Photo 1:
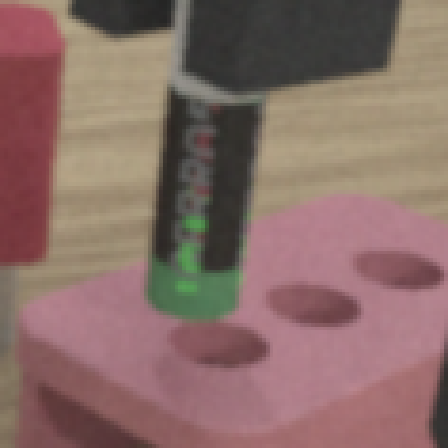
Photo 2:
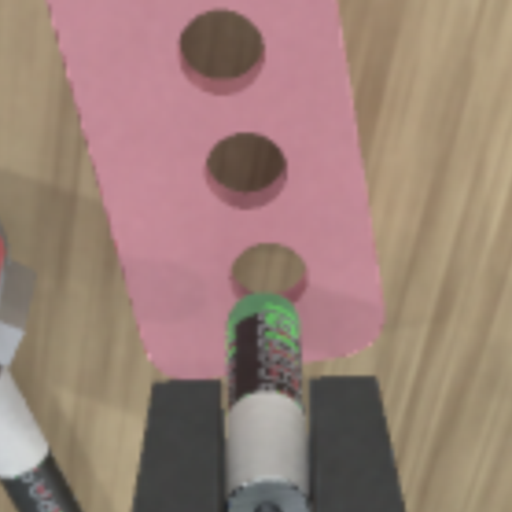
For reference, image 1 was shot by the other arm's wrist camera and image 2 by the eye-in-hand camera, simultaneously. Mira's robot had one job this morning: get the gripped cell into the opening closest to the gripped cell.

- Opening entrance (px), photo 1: (218, 343)
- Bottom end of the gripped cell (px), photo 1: (190, 302)
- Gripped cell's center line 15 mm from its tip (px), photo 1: (206, 178)
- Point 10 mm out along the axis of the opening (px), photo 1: (229, 263)
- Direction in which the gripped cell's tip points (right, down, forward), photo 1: [-0.05, 0.90, 0.43]
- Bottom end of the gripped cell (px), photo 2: (263, 322)
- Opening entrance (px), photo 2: (268, 278)
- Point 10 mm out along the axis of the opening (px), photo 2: (269, 313)
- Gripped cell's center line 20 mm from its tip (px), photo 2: (265, 400)
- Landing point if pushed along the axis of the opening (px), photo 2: (262, 302)
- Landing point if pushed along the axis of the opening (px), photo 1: (185, 347)
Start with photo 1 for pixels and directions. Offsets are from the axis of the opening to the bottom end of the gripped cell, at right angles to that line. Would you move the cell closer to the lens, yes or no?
No
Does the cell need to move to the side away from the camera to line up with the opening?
Yes
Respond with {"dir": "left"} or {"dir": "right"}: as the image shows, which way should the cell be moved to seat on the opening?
{"dir": "right"}
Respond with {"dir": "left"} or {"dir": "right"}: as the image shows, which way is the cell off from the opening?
{"dir": "left"}
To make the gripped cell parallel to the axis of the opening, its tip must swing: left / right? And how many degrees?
0°
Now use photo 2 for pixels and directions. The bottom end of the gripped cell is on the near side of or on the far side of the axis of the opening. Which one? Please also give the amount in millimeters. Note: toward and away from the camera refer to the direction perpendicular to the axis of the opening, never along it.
4.1 mm to the far side
